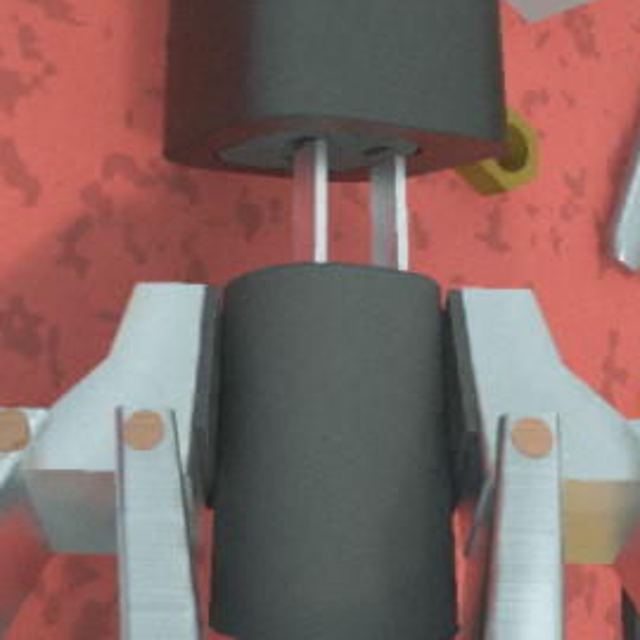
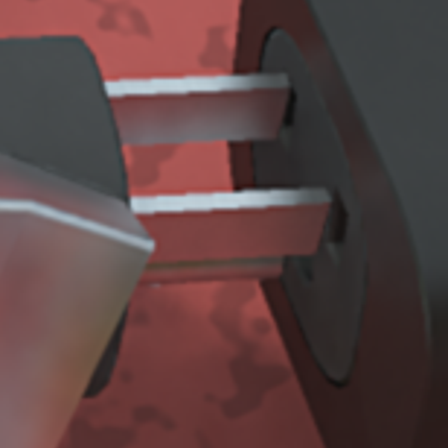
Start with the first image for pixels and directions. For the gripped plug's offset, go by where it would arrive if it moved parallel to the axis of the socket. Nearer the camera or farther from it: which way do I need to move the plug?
Farther from it.
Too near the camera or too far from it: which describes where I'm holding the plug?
Too near the camera.
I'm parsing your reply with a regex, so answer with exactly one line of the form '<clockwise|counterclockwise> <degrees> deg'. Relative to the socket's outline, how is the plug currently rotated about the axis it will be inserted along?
counterclockwise 3 deg
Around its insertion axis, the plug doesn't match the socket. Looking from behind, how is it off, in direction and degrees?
Counter-clockwise by 3°
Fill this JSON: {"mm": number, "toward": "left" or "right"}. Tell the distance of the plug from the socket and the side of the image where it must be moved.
{"mm": 2.0, "toward": "left"}
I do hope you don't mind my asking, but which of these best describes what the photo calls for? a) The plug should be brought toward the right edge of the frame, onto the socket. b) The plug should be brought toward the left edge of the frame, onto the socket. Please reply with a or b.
b
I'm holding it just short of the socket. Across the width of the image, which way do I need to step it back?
To the left.
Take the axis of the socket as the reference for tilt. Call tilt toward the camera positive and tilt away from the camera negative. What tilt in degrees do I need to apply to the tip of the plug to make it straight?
+9°
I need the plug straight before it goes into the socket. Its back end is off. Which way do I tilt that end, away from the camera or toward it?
Away from the camera.
